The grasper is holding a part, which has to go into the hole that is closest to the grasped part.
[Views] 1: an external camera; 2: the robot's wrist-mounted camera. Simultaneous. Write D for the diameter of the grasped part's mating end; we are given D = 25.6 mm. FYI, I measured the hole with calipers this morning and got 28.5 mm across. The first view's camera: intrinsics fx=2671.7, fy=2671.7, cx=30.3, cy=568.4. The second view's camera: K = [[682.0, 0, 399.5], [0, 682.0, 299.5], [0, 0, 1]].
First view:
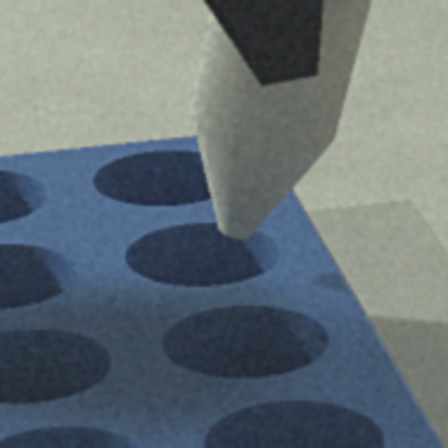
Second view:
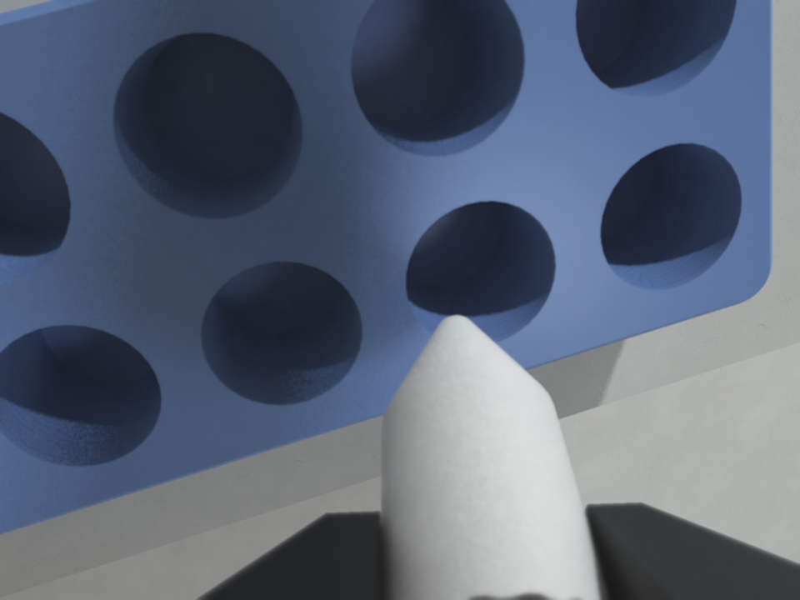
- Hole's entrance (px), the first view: [203, 253]
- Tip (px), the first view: [236, 228]
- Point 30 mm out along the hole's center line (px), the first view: [199, 97]
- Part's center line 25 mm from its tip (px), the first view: [265, 108]
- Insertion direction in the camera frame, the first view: [0.06, 0.86, 0.51]
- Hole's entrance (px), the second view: [482, 276]
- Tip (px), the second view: [455, 330]
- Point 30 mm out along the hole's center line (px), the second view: [543, 351]
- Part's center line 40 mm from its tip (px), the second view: [482, 527]
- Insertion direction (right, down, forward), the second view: [-0.19, -0.39, 0.90]
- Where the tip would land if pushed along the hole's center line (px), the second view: [444, 311]
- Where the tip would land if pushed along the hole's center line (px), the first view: [237, 269]
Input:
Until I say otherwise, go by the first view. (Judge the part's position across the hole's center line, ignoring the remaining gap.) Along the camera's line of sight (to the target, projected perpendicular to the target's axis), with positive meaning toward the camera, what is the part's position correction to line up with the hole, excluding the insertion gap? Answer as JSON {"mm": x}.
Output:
{"mm": -7.2}
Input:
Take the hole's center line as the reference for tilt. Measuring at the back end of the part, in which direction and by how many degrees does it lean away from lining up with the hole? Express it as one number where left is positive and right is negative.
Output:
-12°
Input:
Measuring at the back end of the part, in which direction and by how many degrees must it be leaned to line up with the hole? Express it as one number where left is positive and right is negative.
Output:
+12°
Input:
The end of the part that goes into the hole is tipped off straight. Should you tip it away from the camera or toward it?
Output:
toward
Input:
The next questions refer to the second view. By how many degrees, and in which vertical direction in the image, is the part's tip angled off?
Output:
13° up
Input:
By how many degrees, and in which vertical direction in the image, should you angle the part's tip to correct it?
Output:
13° down
